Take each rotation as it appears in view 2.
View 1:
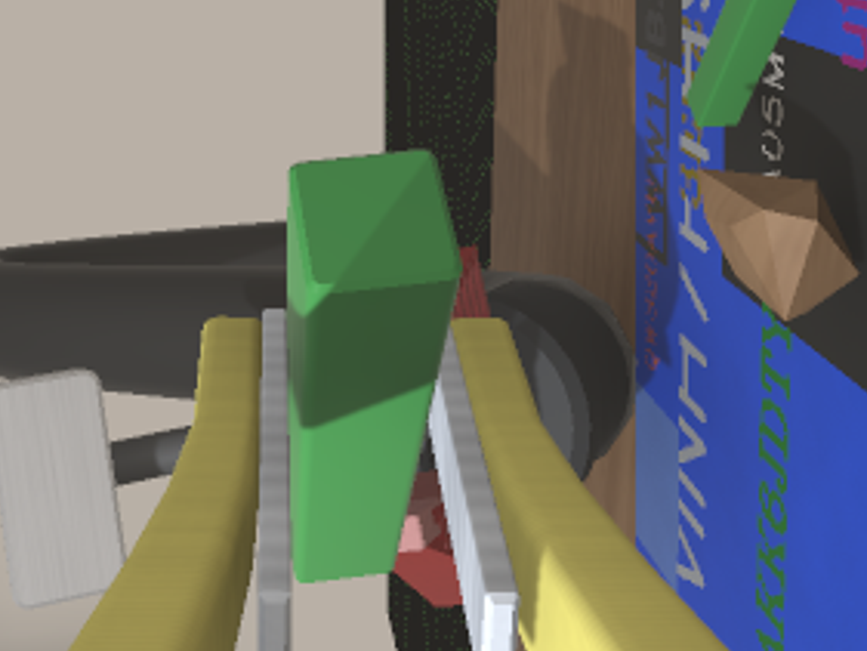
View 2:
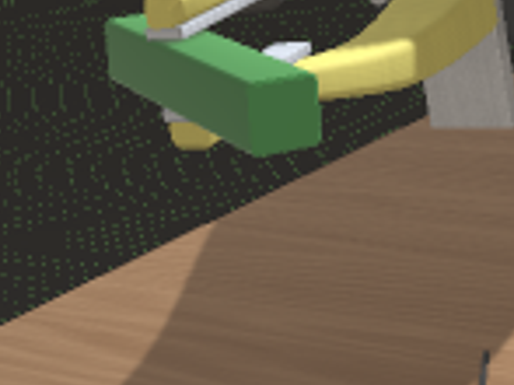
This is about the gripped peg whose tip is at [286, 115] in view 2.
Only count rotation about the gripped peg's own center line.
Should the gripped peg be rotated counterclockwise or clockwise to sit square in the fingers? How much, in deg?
7° counterclockwise
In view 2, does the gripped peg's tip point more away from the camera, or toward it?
toward
